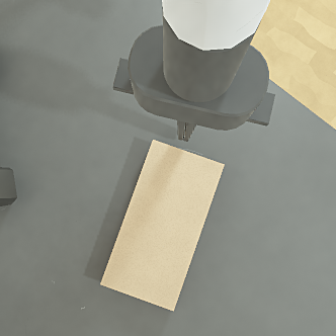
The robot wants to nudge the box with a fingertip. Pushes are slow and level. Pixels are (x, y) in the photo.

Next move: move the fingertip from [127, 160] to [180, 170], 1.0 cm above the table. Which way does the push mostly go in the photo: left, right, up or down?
right

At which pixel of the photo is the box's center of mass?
[163, 223]

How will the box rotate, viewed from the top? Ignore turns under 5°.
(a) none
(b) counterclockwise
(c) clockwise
c
